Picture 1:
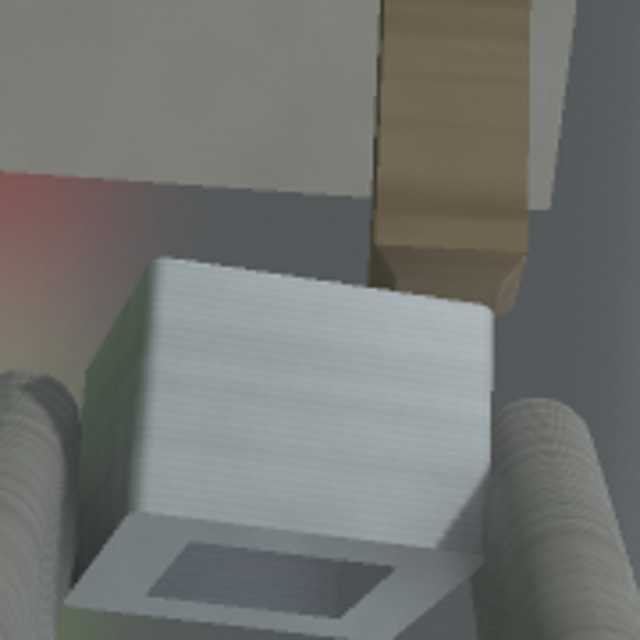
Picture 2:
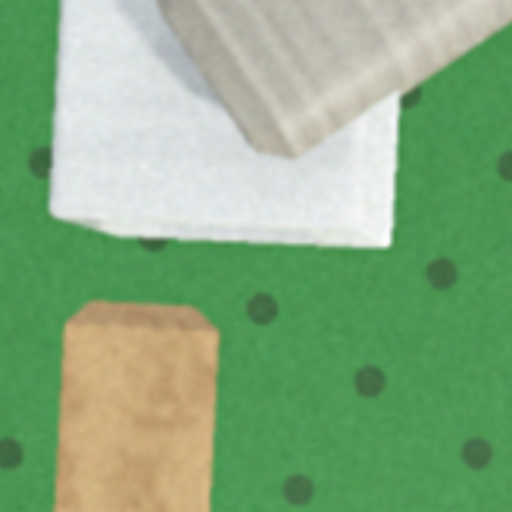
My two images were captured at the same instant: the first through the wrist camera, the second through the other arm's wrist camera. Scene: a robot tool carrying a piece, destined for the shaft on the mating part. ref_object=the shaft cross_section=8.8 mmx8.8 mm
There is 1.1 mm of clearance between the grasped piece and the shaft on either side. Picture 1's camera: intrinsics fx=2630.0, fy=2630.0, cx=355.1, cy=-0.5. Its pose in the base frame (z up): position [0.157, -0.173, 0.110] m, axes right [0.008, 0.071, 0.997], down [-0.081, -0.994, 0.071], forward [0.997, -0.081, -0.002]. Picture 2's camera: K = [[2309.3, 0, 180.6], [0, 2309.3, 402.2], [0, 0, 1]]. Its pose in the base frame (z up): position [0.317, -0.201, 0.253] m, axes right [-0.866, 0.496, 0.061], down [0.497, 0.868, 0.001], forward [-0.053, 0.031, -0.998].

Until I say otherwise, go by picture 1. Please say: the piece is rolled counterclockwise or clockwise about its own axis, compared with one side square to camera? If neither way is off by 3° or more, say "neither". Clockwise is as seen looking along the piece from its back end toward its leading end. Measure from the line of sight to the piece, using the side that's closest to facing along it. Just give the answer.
clockwise
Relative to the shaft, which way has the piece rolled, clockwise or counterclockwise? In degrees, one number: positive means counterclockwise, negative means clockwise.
-14
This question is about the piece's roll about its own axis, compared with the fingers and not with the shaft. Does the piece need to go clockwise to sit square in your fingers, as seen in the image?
No
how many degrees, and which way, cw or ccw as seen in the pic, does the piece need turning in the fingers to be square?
14° ccw
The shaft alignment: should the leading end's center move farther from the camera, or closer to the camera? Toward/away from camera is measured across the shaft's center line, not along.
farther
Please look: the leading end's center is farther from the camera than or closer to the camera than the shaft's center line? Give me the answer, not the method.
closer
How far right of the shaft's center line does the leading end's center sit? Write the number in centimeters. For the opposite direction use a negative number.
-0.92
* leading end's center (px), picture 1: [282, 339]
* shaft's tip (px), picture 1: [444, 299]
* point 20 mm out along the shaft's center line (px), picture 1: [435, 639]
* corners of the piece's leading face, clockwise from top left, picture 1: [152, 253], [497, 304], [395, 414], [83, 371]
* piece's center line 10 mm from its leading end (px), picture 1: [271, 513]
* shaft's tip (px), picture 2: [141, 305]
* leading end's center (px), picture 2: [227, 232]
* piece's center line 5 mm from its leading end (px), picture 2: [232, 153]
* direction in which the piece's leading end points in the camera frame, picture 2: [-0.05, 1.00, 0.02]
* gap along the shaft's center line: 0.51 cm
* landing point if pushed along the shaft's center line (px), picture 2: [223, 313]
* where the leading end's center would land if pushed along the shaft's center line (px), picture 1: [287, 254]
